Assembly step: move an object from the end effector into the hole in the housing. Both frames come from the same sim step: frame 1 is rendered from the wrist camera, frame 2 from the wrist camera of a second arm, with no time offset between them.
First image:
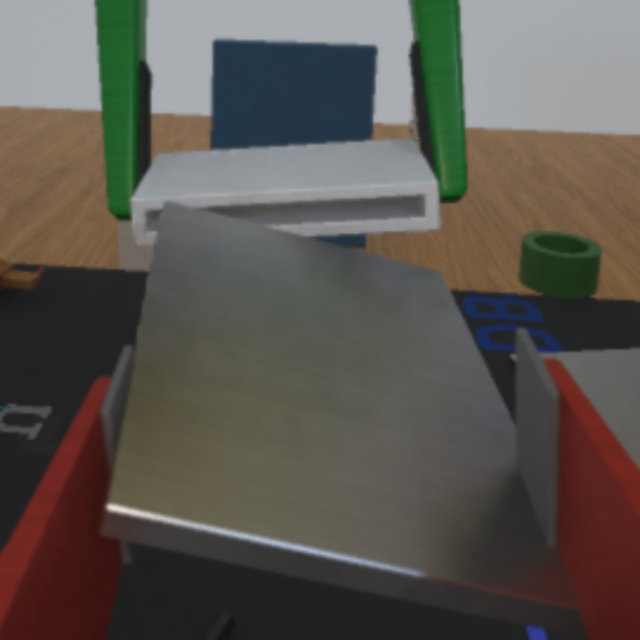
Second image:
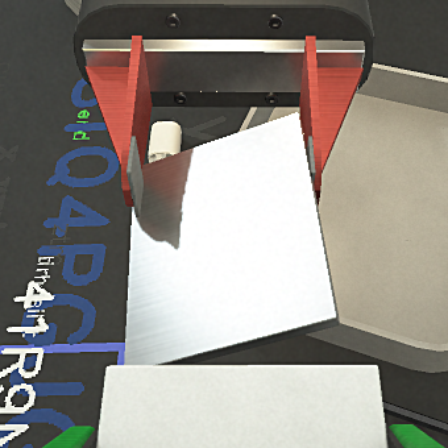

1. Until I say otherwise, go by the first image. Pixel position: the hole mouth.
(283, 214)

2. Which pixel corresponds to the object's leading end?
(302, 244)

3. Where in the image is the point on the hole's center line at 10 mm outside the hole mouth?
(283, 232)

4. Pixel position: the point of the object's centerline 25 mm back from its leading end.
(314, 315)

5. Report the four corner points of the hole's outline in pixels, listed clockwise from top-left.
(144, 211), (424, 196), (425, 217), (147, 233)

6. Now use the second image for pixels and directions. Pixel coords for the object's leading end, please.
(228, 350)

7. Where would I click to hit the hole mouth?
(242, 373)

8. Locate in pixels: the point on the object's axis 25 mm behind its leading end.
(224, 270)

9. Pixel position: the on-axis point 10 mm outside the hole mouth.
(242, 335)

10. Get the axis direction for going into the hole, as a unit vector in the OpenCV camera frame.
[0.01, 0.83, -0.56]

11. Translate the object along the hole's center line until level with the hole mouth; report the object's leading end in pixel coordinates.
(228, 379)

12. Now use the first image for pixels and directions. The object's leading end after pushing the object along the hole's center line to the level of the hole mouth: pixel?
(301, 230)

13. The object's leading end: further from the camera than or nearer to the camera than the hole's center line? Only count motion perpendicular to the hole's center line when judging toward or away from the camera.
Further

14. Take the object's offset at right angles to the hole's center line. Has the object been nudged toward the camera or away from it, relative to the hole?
Away from it

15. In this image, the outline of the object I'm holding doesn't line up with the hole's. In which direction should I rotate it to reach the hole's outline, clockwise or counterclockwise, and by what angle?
Counterclockwise, 21.1°.

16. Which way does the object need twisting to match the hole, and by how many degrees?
Counterclockwise, 21.1°

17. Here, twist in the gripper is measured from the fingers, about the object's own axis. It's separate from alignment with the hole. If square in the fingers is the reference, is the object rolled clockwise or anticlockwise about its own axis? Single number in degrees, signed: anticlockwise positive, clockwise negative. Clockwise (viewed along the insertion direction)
-21.3

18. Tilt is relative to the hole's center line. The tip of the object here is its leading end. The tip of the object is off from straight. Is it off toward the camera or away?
toward

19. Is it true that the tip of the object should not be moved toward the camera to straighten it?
Yes

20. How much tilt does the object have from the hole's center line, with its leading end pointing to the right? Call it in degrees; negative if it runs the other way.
-4.2

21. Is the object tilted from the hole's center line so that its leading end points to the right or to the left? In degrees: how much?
4.2° left

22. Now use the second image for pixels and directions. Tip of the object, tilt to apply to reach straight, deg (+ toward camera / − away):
-5.8°

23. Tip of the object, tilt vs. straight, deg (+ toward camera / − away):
5.8°
